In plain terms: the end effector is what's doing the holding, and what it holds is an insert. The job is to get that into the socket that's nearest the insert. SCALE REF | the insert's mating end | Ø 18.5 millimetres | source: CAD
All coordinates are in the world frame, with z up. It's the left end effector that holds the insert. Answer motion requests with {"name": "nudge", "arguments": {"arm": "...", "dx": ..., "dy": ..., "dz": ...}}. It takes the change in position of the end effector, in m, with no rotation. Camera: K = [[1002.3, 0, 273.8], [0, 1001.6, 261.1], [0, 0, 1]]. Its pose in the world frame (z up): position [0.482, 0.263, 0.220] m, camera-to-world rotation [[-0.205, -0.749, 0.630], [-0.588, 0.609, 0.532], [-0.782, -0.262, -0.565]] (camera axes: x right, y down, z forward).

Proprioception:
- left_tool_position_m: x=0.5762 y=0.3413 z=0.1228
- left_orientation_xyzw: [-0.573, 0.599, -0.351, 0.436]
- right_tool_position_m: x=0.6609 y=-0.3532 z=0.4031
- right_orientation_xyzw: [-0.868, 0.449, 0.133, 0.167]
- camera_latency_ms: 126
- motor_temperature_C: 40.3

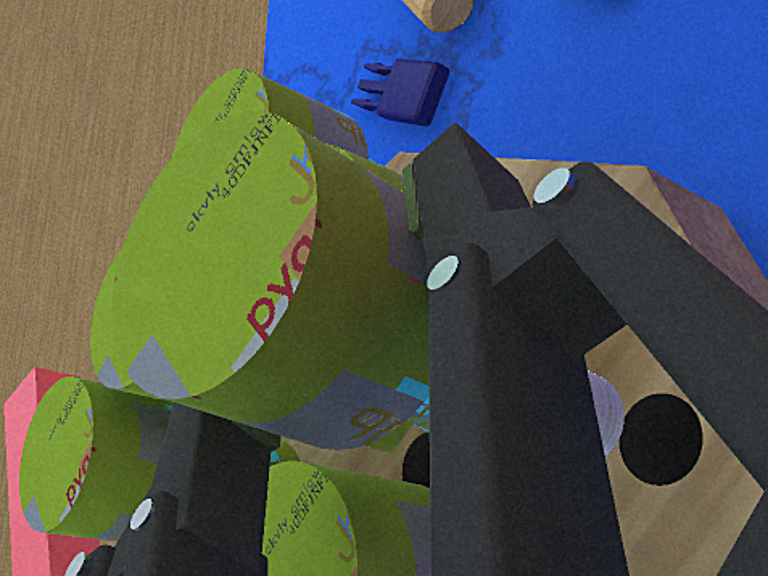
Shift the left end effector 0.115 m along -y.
{"name": "nudge", "arguments": {"arm": "left", "dx": 0.0000, "dy": -0.1150, "dz": 0.0000}}

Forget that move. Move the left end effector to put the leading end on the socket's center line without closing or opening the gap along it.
{"name": "nudge", "arguments": {"arm": "left", "dx": -0.0008, "dy": -0.0017, "dz": 0.0000}}
